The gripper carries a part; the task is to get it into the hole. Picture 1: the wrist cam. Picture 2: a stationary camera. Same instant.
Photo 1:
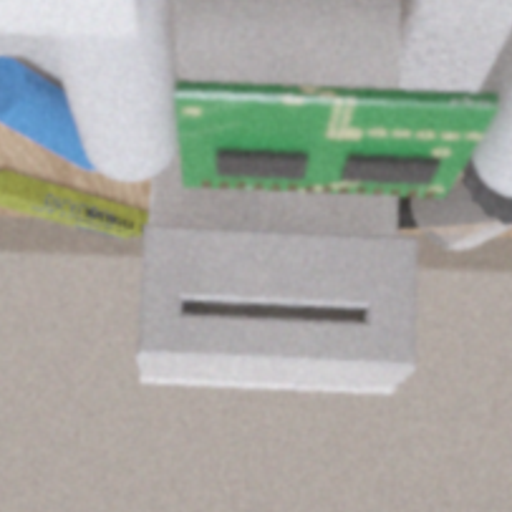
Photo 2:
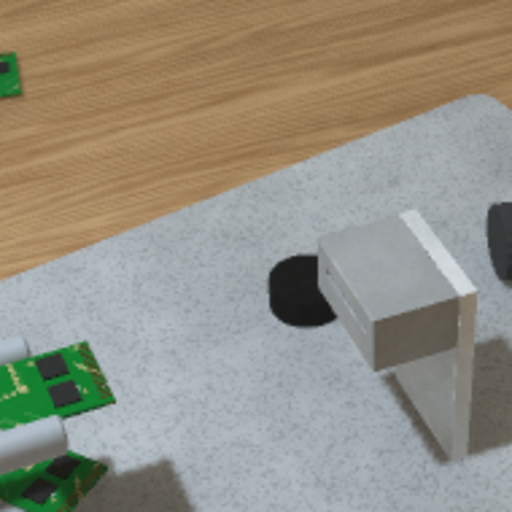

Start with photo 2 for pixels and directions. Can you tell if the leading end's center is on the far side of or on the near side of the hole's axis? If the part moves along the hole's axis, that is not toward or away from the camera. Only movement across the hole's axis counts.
far side
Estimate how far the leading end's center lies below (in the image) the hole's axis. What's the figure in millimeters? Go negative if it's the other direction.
0.7
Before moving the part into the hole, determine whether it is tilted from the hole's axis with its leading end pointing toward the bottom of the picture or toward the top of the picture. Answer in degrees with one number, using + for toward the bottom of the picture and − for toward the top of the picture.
-1
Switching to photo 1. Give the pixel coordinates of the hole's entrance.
(274, 310)
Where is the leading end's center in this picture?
(313, 186)
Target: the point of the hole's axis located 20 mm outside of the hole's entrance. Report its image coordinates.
(280, 290)
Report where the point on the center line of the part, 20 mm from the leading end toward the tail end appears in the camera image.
(324, 141)
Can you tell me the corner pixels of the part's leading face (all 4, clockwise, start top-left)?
(183, 174), (444, 185), (444, 198), (182, 187)
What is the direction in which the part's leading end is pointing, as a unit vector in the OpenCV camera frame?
[0.01, 0.27, 0.96]
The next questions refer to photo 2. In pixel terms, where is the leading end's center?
(101, 371)
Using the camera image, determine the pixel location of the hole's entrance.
(344, 299)
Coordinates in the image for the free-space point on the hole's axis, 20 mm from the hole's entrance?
(290, 314)
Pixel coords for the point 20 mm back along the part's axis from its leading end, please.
(42, 389)
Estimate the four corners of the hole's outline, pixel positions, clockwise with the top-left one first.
(326, 268), (363, 325), (363, 331), (326, 274)
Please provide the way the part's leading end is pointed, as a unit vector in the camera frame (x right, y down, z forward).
[0.92, -0.28, 0.28]
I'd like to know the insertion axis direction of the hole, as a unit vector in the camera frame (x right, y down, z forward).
[0.93, -0.26, 0.27]
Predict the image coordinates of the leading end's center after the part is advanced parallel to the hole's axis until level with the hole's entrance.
(344, 301)
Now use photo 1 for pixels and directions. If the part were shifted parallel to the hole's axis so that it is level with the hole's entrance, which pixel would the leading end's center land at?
(276, 303)
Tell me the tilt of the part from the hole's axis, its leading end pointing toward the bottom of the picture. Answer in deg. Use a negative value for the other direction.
0
